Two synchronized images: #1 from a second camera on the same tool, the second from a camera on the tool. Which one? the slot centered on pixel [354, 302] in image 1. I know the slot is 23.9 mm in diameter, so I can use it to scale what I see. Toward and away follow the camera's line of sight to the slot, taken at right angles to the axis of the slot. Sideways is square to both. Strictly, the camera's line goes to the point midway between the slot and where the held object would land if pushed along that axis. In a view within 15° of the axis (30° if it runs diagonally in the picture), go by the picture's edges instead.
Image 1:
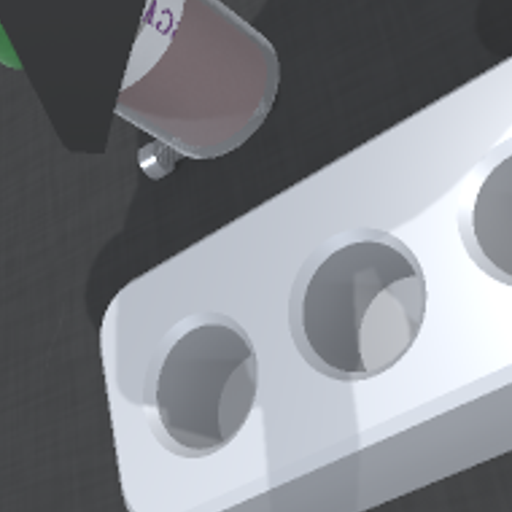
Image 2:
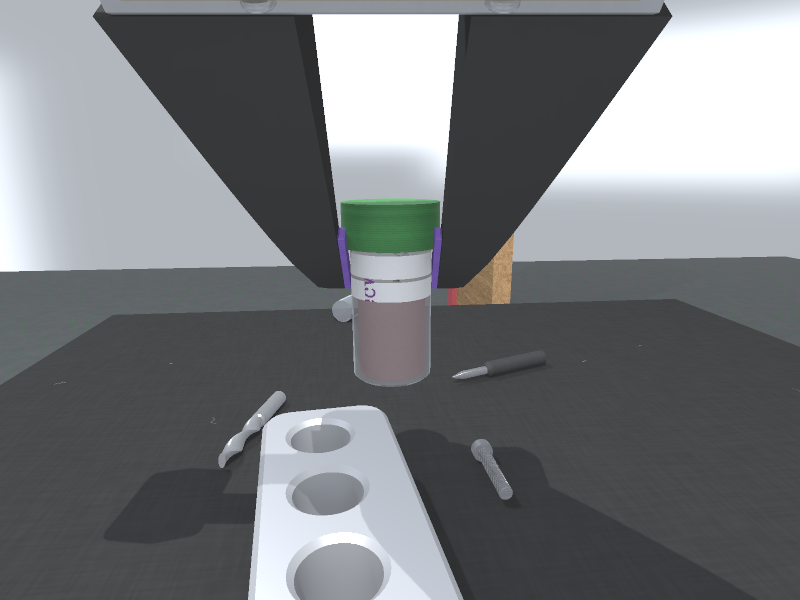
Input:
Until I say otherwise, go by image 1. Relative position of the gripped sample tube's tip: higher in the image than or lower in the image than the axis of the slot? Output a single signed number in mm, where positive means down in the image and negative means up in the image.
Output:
-17.9
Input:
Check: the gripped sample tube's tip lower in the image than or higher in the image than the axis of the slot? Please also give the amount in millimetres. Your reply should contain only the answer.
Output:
17.9 mm higher
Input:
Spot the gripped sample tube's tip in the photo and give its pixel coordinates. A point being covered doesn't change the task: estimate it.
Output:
(221, 94)
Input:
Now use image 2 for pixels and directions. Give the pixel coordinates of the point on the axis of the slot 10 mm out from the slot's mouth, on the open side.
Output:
(327, 461)
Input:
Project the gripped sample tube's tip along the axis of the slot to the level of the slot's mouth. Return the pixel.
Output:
(392, 493)
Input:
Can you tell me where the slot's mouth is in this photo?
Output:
(328, 487)
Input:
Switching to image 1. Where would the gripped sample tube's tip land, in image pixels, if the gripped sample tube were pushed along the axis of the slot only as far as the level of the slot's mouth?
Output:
(355, 188)
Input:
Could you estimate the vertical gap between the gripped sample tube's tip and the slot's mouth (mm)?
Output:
42.8
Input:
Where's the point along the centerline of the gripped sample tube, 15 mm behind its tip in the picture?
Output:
(164, 54)
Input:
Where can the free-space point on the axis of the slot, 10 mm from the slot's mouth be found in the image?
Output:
(324, 285)
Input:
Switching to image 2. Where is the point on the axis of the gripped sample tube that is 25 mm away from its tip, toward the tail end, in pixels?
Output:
(391, 293)
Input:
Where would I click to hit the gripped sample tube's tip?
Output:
(392, 372)
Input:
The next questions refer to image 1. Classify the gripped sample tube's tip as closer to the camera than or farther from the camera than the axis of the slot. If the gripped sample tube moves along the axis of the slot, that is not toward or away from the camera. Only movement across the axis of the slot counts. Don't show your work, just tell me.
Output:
farther
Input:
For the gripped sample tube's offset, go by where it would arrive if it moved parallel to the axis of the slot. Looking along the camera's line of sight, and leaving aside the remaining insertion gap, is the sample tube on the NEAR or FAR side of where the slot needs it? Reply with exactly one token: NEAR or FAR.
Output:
FAR
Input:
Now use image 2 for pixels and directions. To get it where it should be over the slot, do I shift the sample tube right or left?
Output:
left
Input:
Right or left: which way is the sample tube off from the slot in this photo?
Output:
It's off to the right.
